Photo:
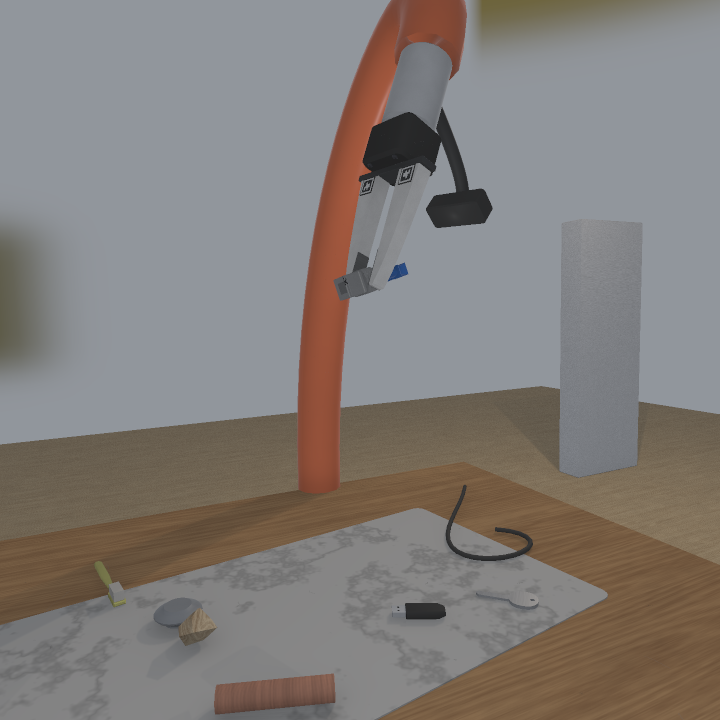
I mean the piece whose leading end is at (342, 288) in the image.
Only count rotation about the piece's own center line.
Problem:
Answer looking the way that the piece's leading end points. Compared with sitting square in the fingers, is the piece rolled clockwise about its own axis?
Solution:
Yes

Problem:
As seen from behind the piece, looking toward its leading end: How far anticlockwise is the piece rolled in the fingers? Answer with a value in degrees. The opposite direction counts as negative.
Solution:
-10.7
